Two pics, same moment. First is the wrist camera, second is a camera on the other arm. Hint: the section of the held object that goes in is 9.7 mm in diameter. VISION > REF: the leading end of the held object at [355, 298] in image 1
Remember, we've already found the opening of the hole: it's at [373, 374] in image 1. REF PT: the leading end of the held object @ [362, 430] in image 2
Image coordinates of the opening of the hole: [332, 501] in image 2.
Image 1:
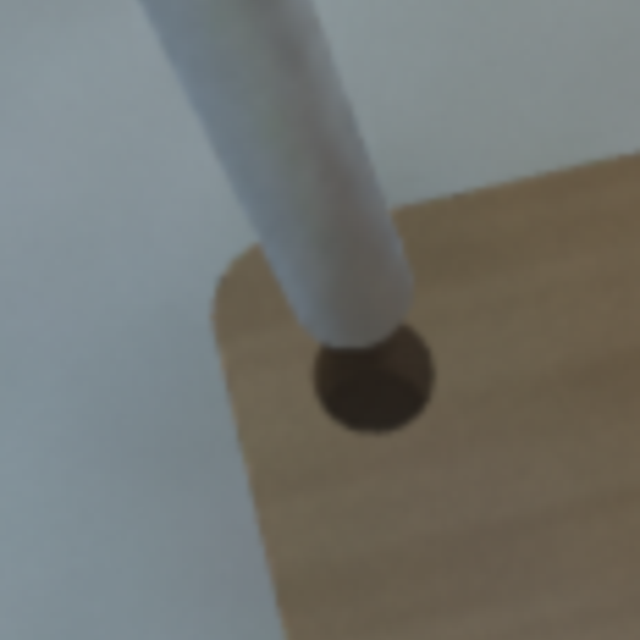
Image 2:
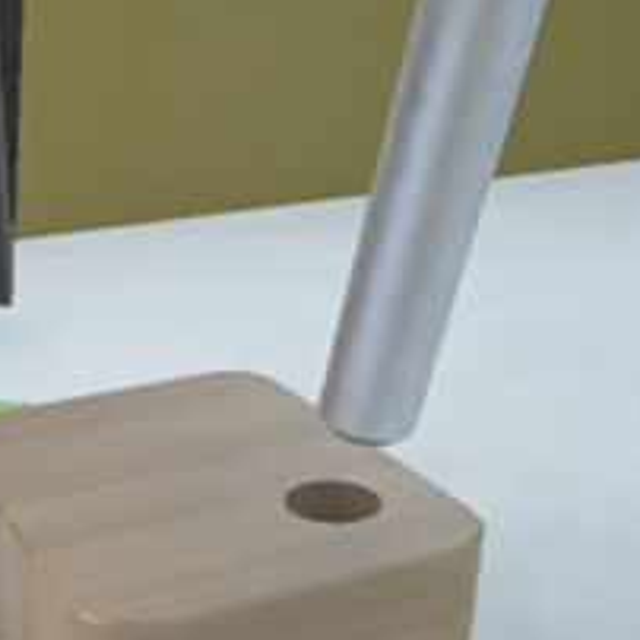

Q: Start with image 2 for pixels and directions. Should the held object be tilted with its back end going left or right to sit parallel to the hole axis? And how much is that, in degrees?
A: Left, 10 deg

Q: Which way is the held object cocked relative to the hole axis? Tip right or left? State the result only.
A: Left

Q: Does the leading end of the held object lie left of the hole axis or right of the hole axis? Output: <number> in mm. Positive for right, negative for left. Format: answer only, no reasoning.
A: 3

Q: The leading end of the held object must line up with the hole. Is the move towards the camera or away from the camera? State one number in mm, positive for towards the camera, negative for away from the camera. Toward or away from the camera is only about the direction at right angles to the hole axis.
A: -3

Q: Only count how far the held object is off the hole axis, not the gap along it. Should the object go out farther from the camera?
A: Yes

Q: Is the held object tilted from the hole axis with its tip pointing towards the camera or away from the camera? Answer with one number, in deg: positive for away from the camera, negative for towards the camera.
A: 3

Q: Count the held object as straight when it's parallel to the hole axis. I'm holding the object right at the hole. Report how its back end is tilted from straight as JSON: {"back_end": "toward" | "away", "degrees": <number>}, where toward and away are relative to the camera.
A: {"back_end": "toward", "degrees": 3}
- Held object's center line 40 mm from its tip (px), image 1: [253, 60]
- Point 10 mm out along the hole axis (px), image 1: [373, 343]
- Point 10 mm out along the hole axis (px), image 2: [337, 412]
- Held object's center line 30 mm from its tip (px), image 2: [448, 119]
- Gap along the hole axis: 9 mm
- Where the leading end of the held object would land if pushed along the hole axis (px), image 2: [357, 516]
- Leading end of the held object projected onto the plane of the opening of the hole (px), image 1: [357, 330]
